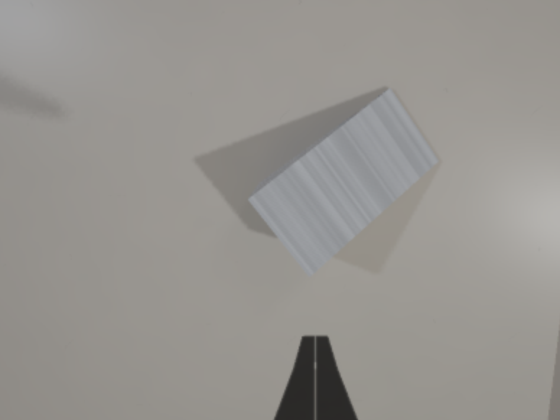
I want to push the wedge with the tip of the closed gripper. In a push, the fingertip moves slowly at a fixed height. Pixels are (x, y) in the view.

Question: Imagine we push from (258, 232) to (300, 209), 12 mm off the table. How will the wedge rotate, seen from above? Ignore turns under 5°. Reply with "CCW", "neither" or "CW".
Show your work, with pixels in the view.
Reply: In the view, it goes mostly right.
The center of mass is at (330, 189).
The push's line passes through the center of mass.
Pushing right, through the center of mass, slides it with almost no turn.
Answer: neither
